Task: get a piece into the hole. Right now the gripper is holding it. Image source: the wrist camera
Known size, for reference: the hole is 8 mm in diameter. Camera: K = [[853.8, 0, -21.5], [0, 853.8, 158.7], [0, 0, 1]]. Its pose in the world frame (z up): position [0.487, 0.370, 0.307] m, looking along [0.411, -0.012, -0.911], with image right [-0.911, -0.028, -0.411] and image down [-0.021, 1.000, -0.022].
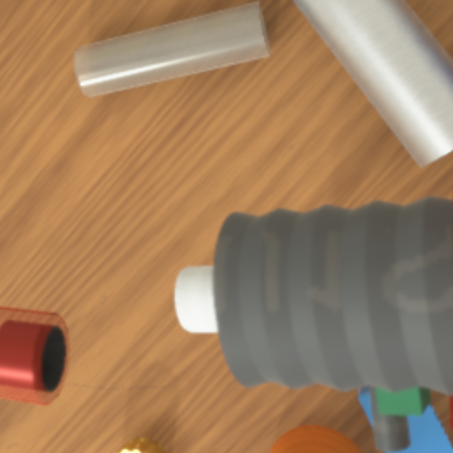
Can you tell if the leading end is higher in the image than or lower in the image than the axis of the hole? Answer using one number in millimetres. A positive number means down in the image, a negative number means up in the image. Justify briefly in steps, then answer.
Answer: Leading end at (187, 299), hole at (53, 358)
Gap along the axis ≈ 16.7 mm
Pushed straight in, it lands at (47, 285)
Its miss has a component of 71.9 px up in the image
Scale that way ≈ 8.46 px/mm
Offset = 71.9 / 8.46 = 8.5 mm
Answer: -8.5

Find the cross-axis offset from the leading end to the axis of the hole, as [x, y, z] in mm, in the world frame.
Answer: [-0.2, 9.2, -2.7]

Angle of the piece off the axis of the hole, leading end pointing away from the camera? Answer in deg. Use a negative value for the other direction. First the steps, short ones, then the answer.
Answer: If it were straight, the piece would be seen about 76° from end-on
It's seen about 67° from end-on
Its tail end leans 76 - 67 = 9° closer to the camera, so its leading end points farther from the camera
Answer: 9

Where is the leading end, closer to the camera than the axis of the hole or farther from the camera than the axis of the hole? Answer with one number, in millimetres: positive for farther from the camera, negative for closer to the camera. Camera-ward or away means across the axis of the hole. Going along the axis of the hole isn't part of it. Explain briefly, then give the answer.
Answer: Leading end at (187, 299), hole at (53, 358)
Gap along the axis ≈ 16.7 mm
Pushed straight in, it lands at (47, 285)
Its miss has a component of 13.7 px closer to the camera
Scale that way ≈ 3.16 px/mm
Offset = 13.7 / 3.16 = 4.3 mm
Answer: -4.3

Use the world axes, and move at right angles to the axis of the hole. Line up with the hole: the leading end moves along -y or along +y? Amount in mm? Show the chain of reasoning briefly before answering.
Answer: Move down in the image ≈ 8.5 mm, along [0.01, 0.98, 0.19]
Move farther from the camera ≈ 4.3 mm, along [-0.06, 0.19, -0.98]
y: 8.5 × 0.98 + 4.3 × 0.19 = 9.1 mm
Answer: +y, 9.1 mm

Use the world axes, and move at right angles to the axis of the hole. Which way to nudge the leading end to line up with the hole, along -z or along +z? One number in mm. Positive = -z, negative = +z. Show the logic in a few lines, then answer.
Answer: Move down in the image ≈ 8.5 mm, along [0.01, 0.98, 0.19]
Move farther from the camera ≈ 4.3 mm, along [-0.06, 0.19, -0.98]
z: 8.5 × 0.19 + 4.3 × -0.98 = -2.6 mm
Answer: 2.6

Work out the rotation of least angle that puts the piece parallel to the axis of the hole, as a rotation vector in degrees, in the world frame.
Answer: [0, -8, -8]

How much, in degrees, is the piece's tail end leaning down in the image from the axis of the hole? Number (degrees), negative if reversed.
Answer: -6

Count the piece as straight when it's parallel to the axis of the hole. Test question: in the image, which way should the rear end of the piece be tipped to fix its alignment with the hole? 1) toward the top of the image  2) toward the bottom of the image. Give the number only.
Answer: 2
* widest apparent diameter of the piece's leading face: 65 px
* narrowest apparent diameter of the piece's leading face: 25 px
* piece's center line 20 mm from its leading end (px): (384, 295)
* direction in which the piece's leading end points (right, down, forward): [-0.81, 0.11, 0.58]
